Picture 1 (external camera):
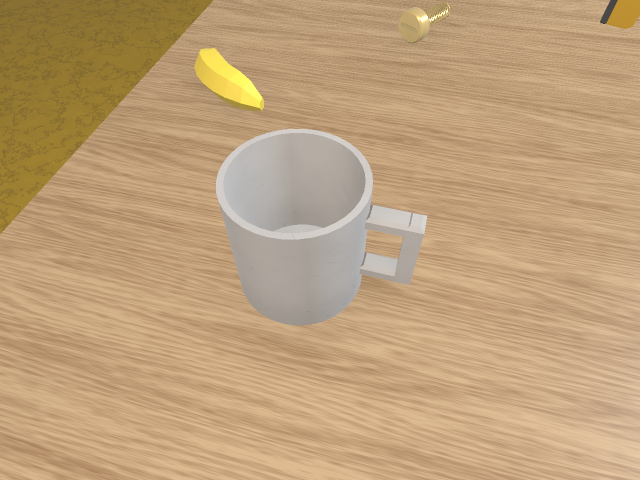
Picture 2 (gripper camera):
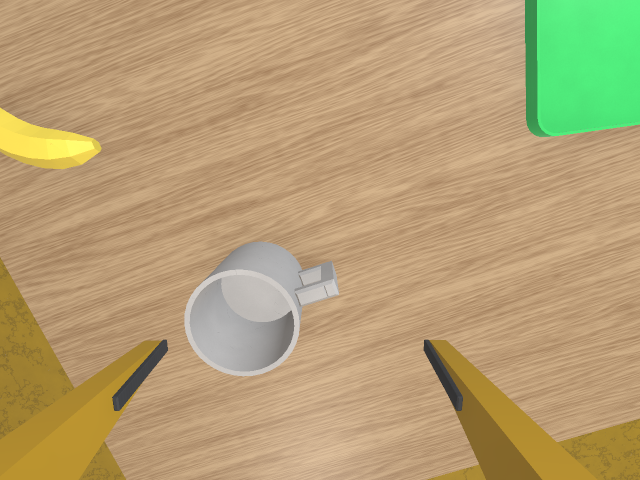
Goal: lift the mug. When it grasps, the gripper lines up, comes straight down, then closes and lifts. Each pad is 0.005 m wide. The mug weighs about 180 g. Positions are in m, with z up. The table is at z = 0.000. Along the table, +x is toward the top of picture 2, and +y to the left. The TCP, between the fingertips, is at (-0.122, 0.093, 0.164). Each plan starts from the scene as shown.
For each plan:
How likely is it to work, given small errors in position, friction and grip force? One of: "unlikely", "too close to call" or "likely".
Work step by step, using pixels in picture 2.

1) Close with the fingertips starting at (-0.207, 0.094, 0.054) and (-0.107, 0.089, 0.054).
Open fingertips: (305, 375) and (312, 244)
Their height above the table: 0.054 m
Way in: clear.
The fingers overlap it by 0.012 m from their tips.
Width at the pads: 0.022 m
Once gripped, the pads press on it about 5° from head-on.
Weight: about 180 g
Center of mass: (262, 296), 0.040 m horizontally from the middle of where it's gripped
The pads can hold that.
Answer: likely

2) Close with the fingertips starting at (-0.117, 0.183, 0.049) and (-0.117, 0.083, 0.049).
Open fingertips: (178, 256) and (321, 256)
Their height above the table: 0.049 m
Way in: clear.
The fingers overlap it by 0.029 m from their tips.
They meet a corner or a slope.
That's too steep for friction to hold.
Answer: unlikely

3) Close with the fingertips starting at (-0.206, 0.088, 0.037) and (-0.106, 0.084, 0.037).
Open fingertips: (314, 361) and (319, 238)
Their height above the table: 0.037 m
Way in: clear.
The fingers overlap it by 0.029 m from their tips.
Width at the pads: 0.012 m
Once gripped, the pads press on it about 5° from head-on.
Weight: about 180 g
Center of mass: (262, 296), 0.047 m horizontally from the middle of where it's gripped
The pads can hold that.
Answer: likely

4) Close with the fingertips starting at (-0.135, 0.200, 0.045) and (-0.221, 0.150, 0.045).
Open fingertips: (159, 278) and (235, 384)
Their height above the table: 0.045 m
Way in: clear.
Between the pads: nothing. They close 0.008 m to the side of it.
Answer: unlikely

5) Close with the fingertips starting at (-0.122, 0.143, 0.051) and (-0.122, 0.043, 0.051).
Open fingertips: (235, 263) and (378, 263)
Their height above the table: 0.051 m
Way in: a finger hits the mug at (224, 272).
Answer: unlikely
